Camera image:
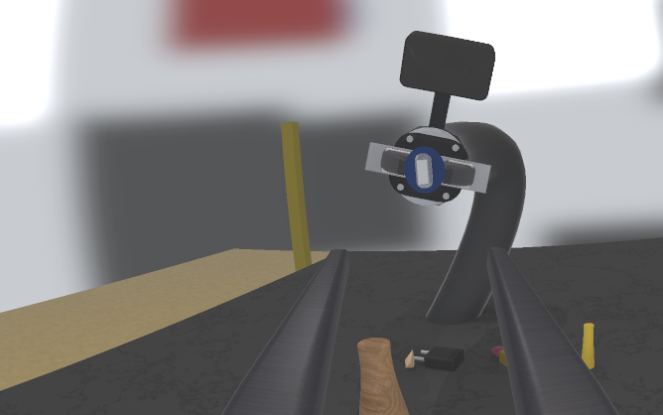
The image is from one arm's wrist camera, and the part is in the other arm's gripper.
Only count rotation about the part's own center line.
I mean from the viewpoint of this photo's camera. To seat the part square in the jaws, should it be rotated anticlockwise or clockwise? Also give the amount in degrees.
Clockwise, 16°
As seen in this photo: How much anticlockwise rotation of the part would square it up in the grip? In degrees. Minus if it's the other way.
-16
